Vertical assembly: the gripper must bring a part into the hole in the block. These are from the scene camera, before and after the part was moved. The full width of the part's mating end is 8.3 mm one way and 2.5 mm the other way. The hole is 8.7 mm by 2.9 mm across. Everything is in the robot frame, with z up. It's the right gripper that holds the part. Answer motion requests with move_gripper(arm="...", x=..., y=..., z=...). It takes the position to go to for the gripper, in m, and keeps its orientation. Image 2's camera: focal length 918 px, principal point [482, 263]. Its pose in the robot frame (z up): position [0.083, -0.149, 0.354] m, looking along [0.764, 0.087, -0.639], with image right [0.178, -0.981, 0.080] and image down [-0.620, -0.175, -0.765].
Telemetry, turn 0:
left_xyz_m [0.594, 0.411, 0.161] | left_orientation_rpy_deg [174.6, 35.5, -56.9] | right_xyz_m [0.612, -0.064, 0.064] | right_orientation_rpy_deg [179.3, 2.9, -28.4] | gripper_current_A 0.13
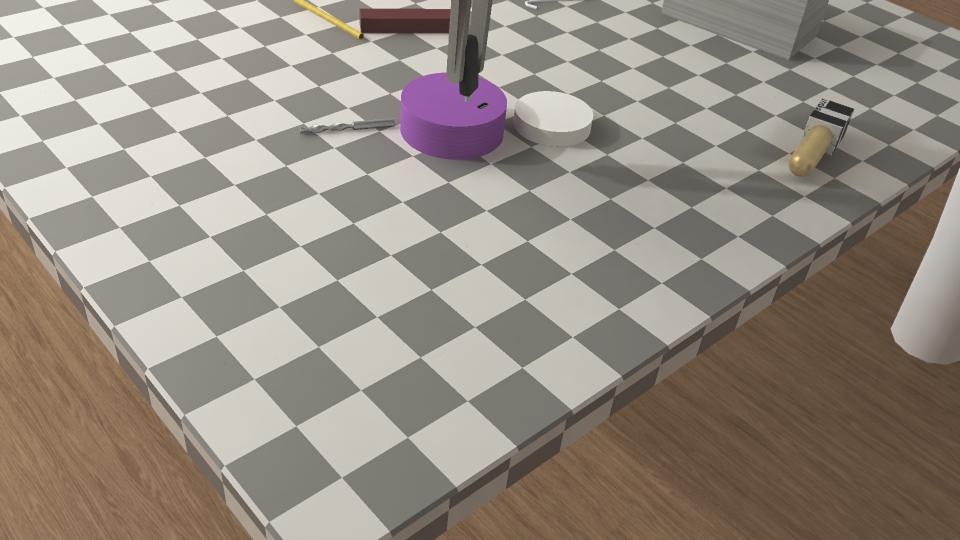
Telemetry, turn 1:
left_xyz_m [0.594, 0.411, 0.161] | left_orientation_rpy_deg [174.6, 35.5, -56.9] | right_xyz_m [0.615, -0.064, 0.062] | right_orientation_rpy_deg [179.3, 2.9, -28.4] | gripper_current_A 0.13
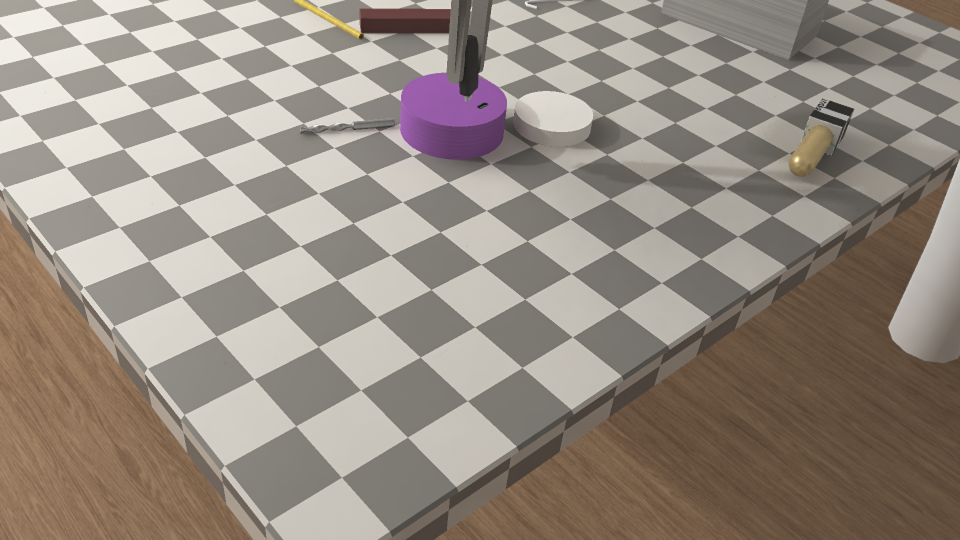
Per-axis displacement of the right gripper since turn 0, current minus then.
[0.003, 0.000, -0.002]

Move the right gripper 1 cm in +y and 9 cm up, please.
move_gripper(arm="right", x=0.615, y=-0.054, z=0.152)
